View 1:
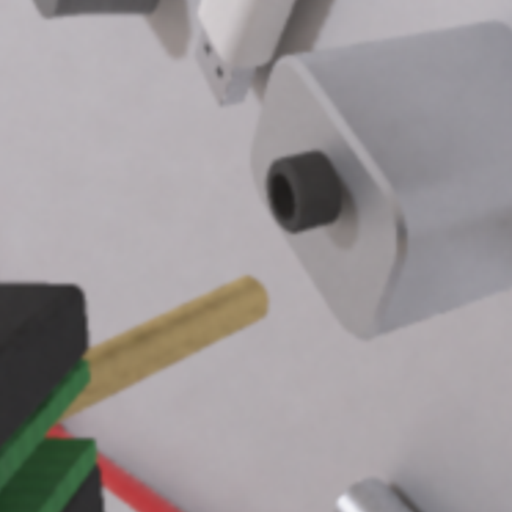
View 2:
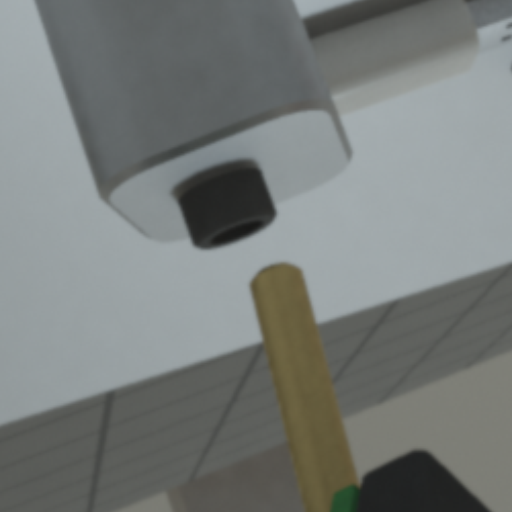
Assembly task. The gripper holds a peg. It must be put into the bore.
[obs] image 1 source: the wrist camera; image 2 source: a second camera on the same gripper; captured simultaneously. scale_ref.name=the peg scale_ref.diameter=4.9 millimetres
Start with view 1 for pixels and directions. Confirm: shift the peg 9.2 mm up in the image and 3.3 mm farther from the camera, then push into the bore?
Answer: No. Swing the peg's back end 7.3° up in the image and 10.7° farther from the camera, pivoting on its tip. Then make that move, and slide it straight in.
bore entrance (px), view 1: [282, 197]
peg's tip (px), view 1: [258, 294]
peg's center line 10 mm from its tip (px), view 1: [176, 334]
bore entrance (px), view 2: [236, 232]
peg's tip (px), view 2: [274, 271]
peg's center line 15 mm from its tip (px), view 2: [315, 430]
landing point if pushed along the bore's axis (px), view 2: [248, 201]
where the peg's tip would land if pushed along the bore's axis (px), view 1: [317, 276]
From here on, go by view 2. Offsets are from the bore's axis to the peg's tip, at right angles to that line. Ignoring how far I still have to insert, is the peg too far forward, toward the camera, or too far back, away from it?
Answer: It's too far forward.
